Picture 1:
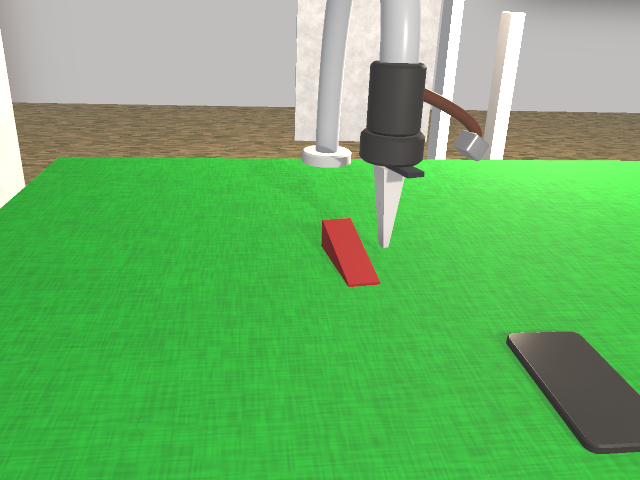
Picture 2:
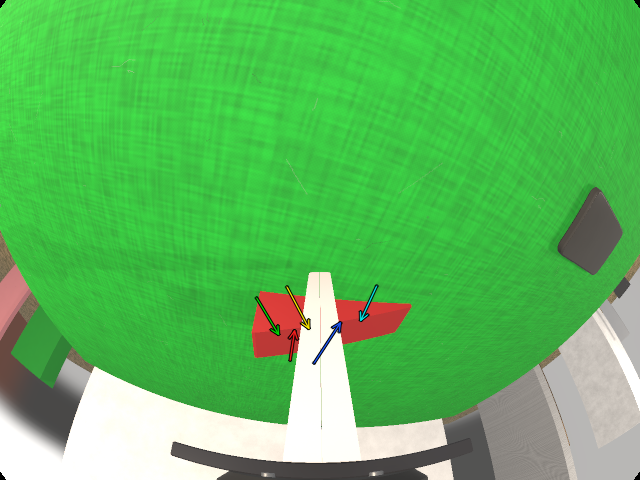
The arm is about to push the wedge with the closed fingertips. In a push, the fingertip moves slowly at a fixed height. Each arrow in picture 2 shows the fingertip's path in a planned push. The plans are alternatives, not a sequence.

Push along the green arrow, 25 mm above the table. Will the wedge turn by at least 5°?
Yes

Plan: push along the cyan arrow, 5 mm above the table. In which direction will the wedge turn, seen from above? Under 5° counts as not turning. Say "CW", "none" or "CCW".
CW

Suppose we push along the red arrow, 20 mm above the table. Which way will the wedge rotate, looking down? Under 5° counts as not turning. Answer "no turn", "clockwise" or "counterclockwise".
clockwise
